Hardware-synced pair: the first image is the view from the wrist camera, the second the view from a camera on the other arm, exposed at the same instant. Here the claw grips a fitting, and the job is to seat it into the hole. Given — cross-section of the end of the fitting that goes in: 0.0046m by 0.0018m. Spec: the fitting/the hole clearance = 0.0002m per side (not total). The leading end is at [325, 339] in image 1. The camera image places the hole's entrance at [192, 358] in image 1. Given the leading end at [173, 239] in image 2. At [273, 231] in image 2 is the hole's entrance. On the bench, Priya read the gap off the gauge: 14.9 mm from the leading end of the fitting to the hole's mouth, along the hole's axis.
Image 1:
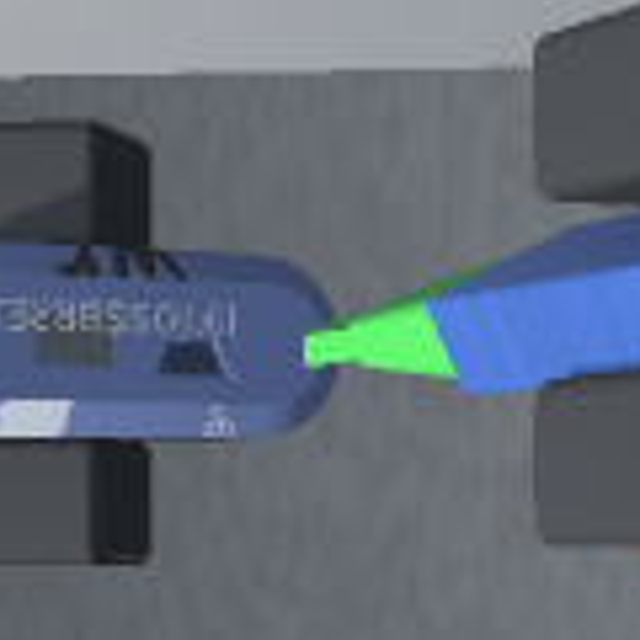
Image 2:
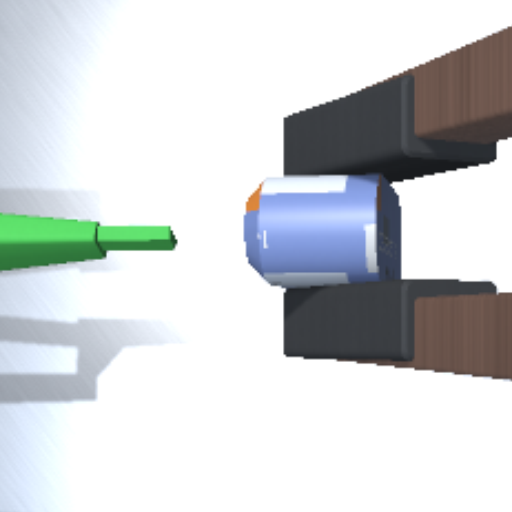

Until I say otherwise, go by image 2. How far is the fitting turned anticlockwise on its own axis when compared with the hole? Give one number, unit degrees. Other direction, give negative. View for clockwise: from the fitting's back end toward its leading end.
27
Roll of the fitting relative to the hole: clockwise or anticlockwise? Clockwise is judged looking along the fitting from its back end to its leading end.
anticlockwise
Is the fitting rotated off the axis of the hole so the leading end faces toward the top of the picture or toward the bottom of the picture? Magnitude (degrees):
0°
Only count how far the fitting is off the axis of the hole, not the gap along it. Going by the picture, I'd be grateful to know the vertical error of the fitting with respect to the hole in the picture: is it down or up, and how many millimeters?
Down, 1 mm
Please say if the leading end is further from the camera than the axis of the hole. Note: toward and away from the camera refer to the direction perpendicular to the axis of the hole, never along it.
yes
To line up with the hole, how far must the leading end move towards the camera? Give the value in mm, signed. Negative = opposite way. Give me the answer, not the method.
3
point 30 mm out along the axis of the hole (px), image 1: [372, 331]
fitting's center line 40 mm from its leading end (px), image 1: [623, 294]
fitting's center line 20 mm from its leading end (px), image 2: [36, 241]
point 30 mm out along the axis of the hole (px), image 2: [59, 235]
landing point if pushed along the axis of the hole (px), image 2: [278, 237]
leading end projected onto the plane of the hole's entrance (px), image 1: [239, 352]
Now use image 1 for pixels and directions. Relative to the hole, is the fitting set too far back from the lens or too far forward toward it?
Too far back from the lens, 4 mm.
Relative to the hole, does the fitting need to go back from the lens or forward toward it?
Forward toward the lens, 4 mm.
